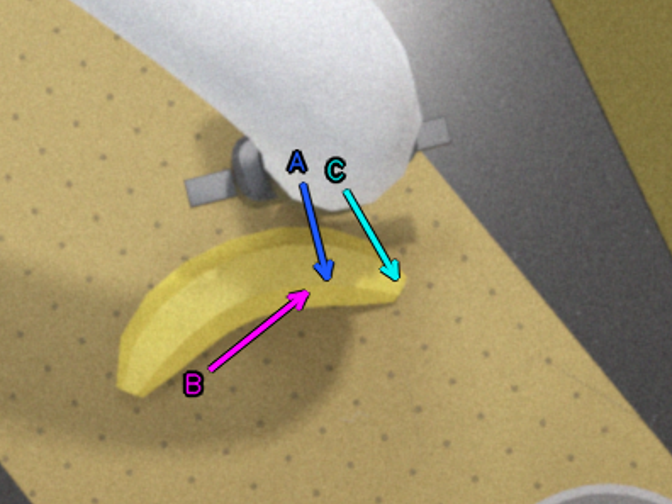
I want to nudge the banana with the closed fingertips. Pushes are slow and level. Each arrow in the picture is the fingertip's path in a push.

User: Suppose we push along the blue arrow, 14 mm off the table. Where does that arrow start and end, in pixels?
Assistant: From (303, 185) to (327, 277)

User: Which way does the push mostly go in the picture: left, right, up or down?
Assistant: down

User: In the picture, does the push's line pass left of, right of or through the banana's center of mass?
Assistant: Right of it

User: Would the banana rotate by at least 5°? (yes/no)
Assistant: yes
